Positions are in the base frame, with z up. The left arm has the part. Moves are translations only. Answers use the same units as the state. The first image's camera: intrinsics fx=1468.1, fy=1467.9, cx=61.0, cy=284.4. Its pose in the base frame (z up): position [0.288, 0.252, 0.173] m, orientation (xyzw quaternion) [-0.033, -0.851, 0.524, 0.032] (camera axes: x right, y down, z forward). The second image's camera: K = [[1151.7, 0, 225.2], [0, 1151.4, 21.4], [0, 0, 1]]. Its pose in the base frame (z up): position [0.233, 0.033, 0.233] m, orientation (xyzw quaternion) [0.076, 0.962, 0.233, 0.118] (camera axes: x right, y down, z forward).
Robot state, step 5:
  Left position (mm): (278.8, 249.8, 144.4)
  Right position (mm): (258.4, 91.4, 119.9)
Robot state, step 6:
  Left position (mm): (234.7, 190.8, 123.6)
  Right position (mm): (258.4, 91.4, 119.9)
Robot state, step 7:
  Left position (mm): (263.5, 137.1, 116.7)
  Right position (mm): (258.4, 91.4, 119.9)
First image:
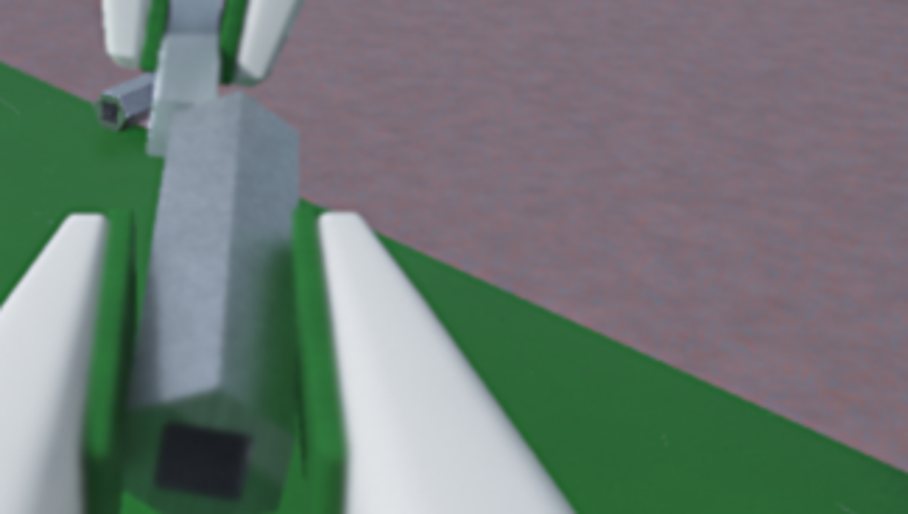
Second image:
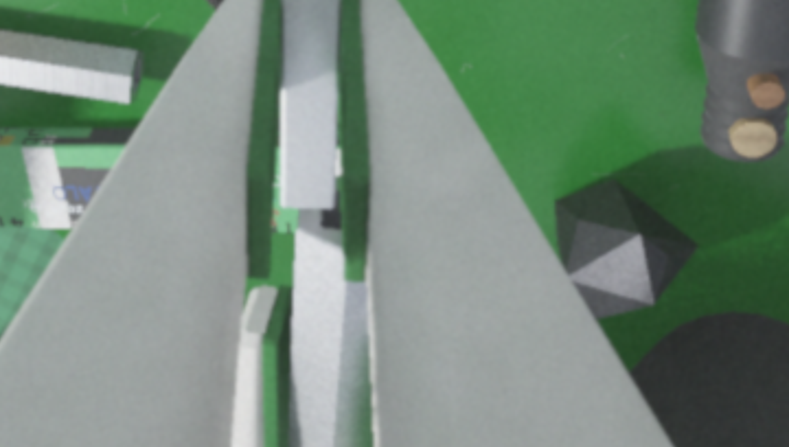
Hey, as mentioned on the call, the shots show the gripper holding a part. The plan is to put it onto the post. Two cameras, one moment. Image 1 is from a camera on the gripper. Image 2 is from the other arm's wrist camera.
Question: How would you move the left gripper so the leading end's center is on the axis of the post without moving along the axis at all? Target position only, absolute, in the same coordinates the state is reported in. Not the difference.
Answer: (268.4, 136.2, 117.3)
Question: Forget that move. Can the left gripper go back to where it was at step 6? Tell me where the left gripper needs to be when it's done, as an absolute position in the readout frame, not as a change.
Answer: (234.7, 190.8, 123.6)
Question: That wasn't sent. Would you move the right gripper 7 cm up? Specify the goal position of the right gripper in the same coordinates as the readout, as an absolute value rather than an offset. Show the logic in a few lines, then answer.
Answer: Now at (258.4, 91.4, 119.9)
Move by (0.0, 0.0, 70.0)
x: 258.4 + 0.0 = 258.4
y: 91.4 + 0.0 = 91.4
z: 119.9 + 70.0 = 189.9
Answer: (258.4, 91.4, 189.9)
